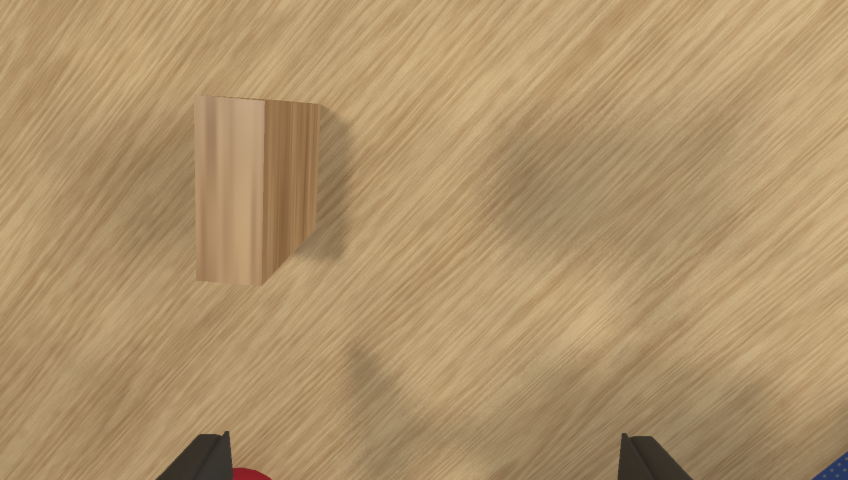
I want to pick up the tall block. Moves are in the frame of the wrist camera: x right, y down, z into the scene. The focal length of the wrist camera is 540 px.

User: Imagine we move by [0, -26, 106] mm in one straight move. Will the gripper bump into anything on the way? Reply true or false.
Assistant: false

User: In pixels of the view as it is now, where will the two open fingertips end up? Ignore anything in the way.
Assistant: [317, 302] and [534, 303]
